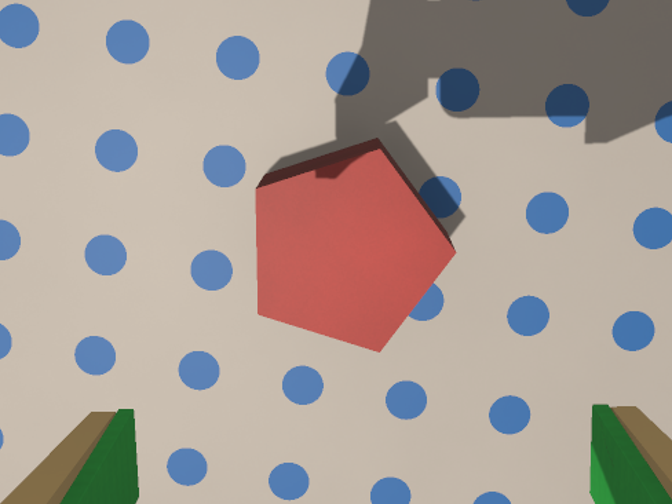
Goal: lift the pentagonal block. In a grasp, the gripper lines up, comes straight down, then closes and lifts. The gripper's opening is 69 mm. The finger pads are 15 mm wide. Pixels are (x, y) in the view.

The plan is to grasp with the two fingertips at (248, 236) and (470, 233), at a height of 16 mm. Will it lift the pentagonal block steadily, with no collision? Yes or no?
Yes
